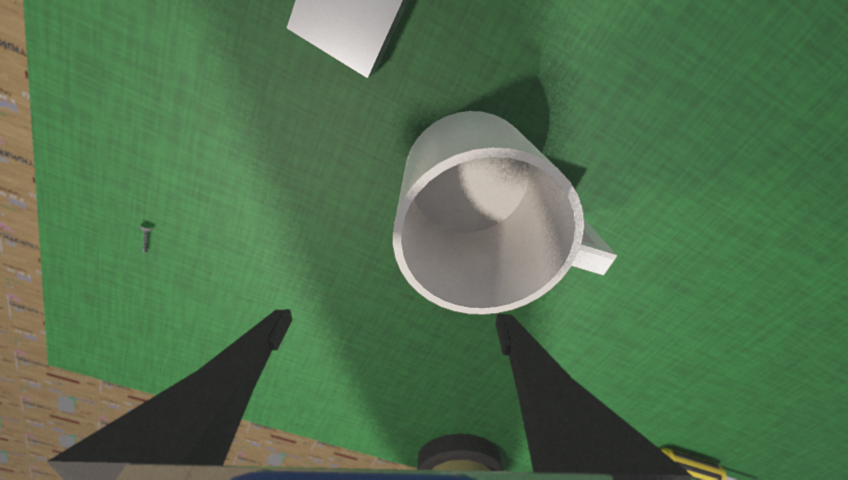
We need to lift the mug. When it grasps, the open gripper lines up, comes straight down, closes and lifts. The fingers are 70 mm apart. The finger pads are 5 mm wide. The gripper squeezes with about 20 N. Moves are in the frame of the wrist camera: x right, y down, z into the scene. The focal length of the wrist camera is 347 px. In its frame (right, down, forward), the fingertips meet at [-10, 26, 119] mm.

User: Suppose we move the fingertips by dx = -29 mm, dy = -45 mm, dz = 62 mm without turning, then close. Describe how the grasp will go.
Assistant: It's held firmly, and lifts cleanly.
